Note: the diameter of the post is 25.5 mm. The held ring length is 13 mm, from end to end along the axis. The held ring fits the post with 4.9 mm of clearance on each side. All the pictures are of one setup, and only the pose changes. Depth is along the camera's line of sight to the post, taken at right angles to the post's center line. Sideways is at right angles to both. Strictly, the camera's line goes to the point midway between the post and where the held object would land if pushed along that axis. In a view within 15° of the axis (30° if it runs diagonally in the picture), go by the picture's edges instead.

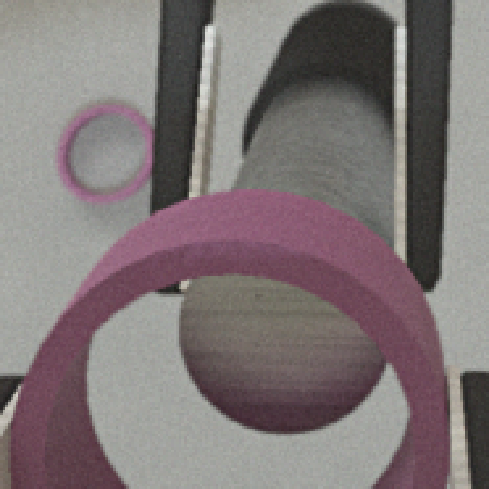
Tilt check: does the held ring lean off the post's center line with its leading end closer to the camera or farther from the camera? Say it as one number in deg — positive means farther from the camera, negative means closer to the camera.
0.0

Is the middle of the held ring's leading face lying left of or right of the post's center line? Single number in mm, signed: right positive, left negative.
-2.6
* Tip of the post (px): (286, 329)
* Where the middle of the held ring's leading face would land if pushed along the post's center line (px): (264, 330)

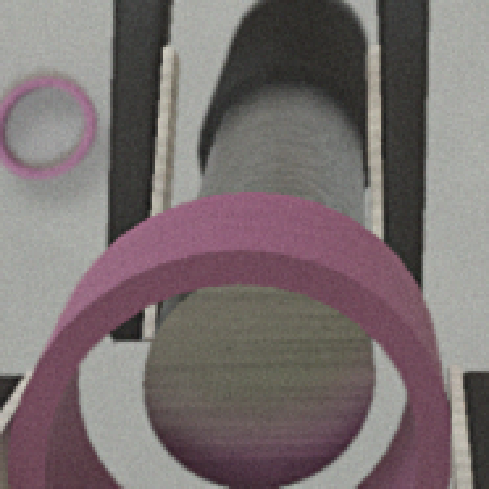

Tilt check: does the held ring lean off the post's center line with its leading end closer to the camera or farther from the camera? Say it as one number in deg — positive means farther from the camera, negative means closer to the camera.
0.1

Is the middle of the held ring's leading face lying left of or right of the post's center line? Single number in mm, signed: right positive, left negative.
-1.6
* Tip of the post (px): (260, 381)
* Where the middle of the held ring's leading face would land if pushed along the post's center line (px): (248, 367)

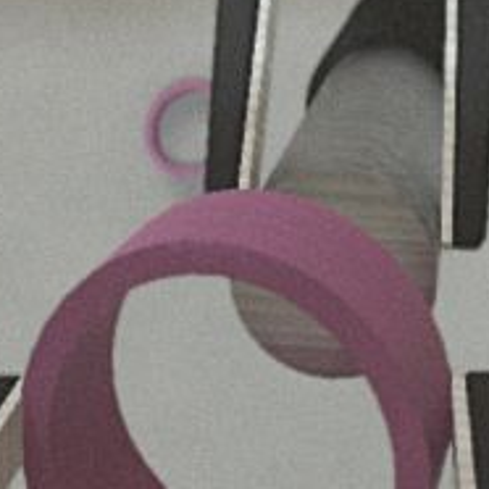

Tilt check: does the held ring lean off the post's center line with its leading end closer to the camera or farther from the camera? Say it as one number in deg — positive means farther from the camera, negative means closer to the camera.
-2.9

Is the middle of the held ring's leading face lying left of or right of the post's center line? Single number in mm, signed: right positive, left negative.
-3.3
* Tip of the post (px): (332, 275)
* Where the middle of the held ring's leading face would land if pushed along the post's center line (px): (288, 315)

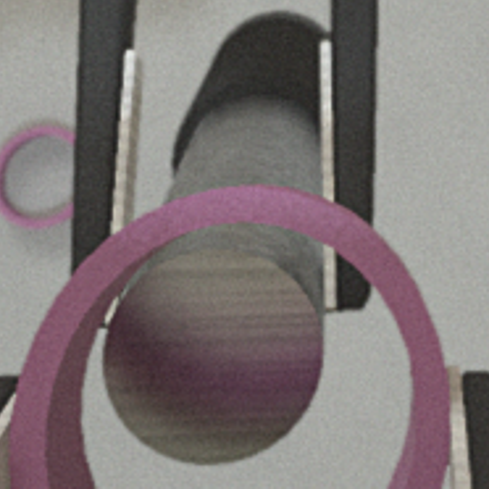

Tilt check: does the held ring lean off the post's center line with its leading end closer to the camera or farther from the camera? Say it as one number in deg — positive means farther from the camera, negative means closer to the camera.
19.3

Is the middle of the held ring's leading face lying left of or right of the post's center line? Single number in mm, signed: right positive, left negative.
4.5
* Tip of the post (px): (213, 357)
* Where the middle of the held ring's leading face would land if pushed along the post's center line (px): (255, 346)

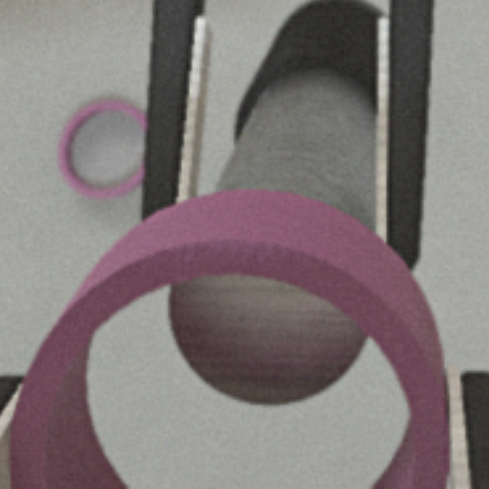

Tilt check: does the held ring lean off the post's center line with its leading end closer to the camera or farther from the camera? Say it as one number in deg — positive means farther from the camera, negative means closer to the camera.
0.0

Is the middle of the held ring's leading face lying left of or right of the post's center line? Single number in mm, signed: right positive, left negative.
0.0
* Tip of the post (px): (271, 305)
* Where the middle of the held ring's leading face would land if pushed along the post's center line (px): (271, 305)

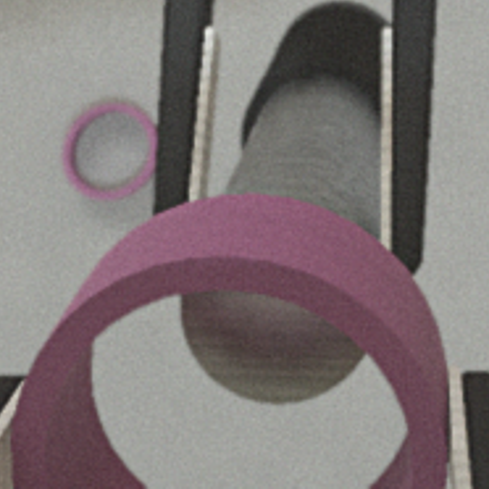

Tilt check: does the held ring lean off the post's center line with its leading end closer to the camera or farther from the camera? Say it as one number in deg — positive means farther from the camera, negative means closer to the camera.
-4.9

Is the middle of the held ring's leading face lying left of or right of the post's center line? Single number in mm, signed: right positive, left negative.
-0.9
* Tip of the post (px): (279, 306)
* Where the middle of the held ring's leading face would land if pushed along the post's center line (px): (277, 286)

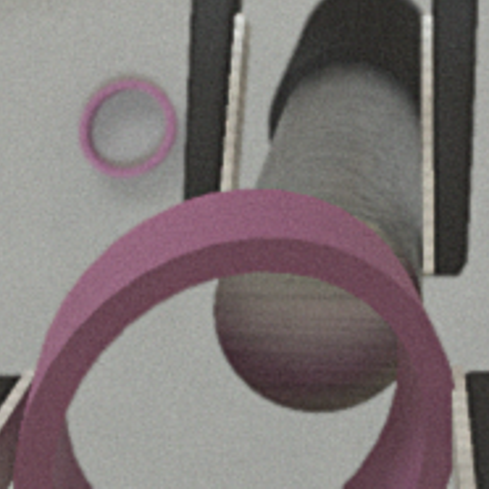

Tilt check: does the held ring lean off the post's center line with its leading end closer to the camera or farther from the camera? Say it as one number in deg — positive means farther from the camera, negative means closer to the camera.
4.7

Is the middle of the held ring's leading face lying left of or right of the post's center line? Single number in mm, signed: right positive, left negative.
-7.1
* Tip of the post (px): (318, 311)
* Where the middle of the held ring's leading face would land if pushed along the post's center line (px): (258, 313)

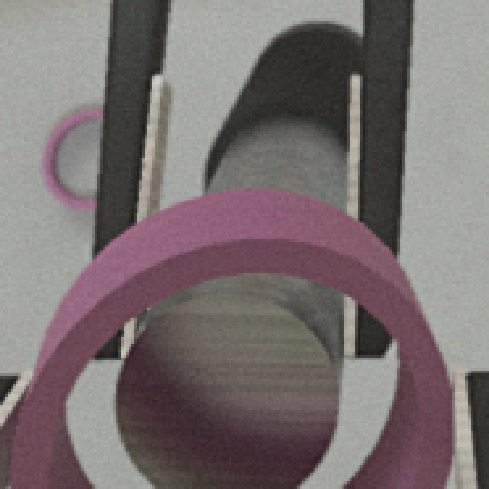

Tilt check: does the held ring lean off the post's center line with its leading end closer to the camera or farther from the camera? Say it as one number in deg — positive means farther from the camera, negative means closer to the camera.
3.9

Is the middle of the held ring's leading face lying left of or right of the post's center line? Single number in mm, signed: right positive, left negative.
0.4
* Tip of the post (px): (227, 404)
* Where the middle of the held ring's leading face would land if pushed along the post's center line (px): (245, 351)
